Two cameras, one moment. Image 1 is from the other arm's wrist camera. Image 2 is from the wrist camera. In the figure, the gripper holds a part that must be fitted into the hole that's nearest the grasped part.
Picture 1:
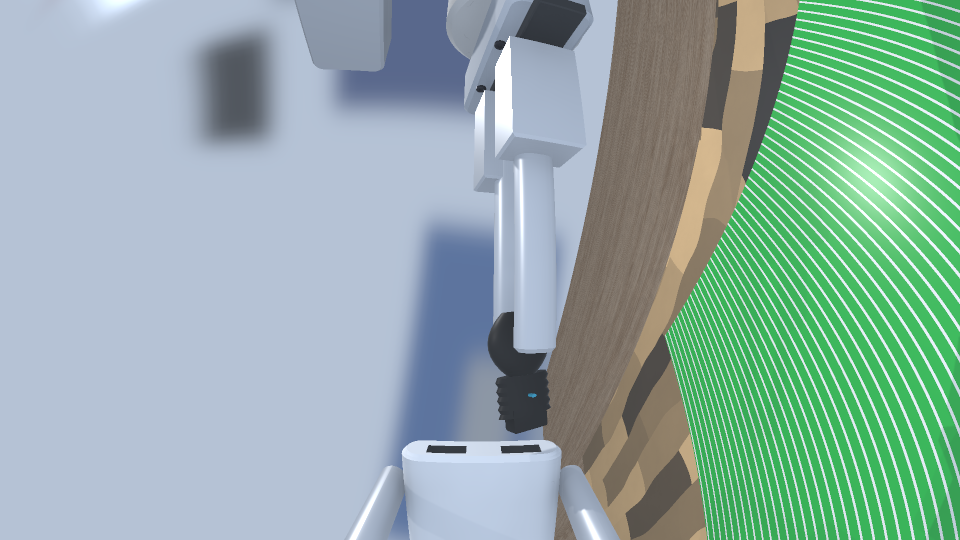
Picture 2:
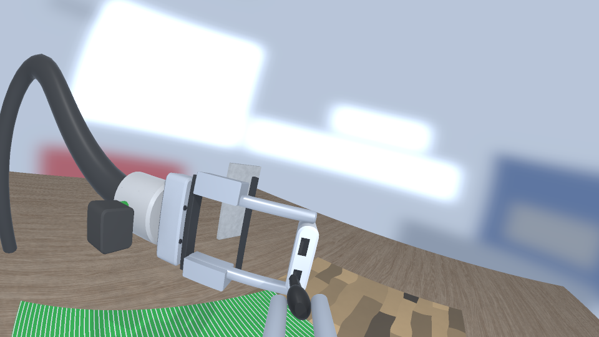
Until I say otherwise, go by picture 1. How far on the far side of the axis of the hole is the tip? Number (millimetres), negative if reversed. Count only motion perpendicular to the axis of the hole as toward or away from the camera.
0.3
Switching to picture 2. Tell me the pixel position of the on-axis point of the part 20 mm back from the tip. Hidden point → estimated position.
[297, 294]
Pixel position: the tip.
[295, 284]
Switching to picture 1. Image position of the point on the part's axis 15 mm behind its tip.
[523, 390]
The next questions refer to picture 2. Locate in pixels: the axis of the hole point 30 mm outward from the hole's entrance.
[294, 294]
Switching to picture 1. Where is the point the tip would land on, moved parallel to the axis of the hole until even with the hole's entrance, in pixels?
[526, 448]
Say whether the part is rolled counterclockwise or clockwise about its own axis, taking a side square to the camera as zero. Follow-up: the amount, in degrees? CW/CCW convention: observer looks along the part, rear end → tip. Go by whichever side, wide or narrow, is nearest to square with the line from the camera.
33° counterclockwise
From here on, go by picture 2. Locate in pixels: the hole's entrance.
[296, 277]
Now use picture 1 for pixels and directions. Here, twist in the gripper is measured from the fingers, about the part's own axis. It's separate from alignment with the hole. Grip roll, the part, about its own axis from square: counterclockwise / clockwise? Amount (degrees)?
14° counterclockwise
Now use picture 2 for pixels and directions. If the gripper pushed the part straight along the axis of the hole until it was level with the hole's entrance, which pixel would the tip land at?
[295, 280]
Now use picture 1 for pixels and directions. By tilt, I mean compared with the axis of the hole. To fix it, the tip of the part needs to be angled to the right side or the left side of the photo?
It needs to be angled to the left side.
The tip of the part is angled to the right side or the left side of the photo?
It is angled to the right side.
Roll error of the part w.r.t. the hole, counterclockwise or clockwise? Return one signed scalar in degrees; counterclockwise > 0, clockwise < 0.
27
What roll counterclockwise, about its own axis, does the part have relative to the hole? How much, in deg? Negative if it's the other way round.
27
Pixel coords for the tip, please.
[527, 427]
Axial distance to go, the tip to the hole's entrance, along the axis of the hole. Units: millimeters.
9.1 mm
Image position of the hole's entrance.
[520, 449]
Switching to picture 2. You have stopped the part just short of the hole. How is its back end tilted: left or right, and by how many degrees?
Right, 6°
